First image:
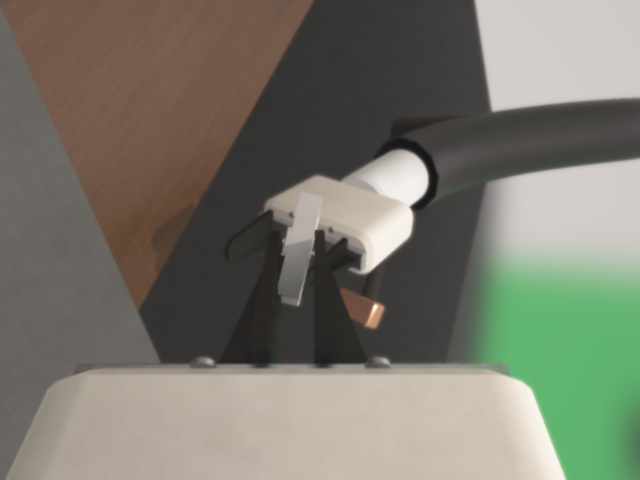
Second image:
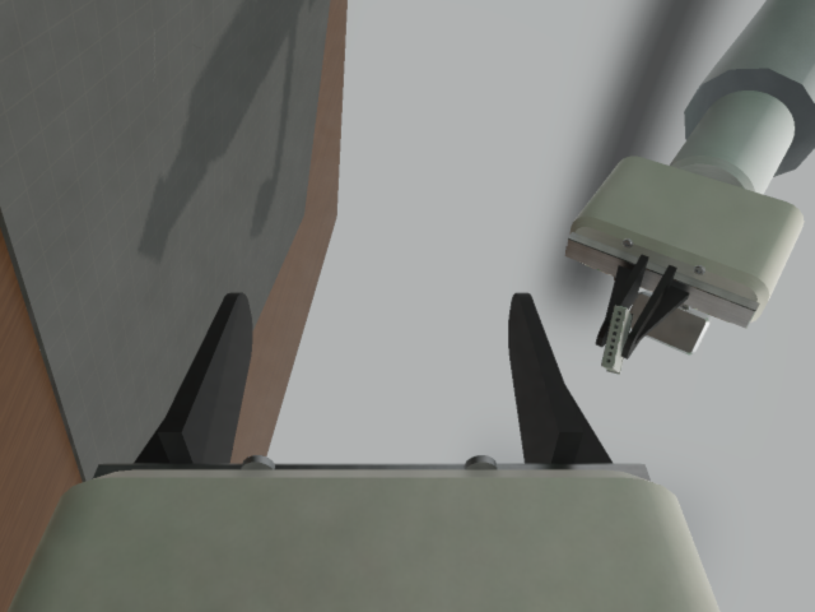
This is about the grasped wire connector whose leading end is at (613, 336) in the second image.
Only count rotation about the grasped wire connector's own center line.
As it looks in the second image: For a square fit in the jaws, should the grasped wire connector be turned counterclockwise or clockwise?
clockwise
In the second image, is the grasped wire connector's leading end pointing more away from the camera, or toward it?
toward
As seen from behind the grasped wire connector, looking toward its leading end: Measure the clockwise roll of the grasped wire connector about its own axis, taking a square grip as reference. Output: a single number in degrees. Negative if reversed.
13
